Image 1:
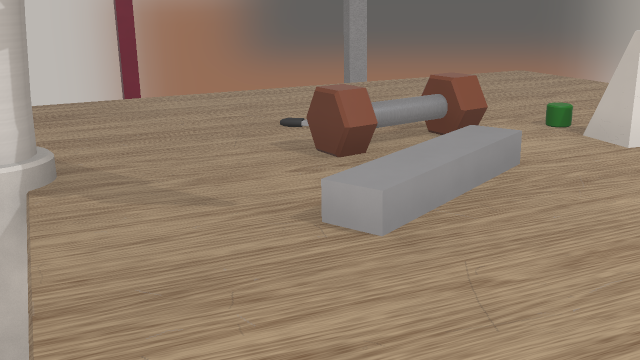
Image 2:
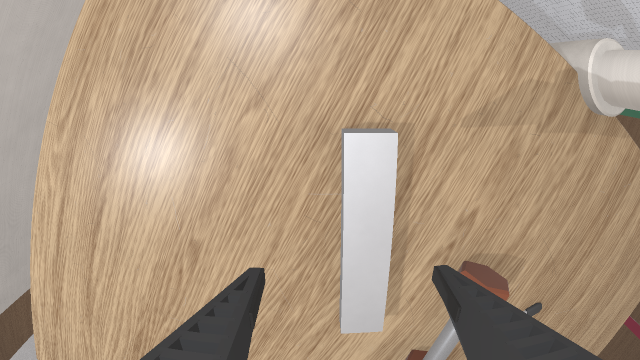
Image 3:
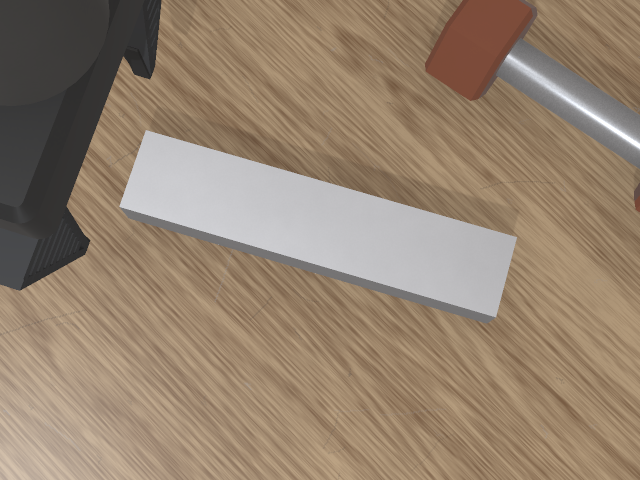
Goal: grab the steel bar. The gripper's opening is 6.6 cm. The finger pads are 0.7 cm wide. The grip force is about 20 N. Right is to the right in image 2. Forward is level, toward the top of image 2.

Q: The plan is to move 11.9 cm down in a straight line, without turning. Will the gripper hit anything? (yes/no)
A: no
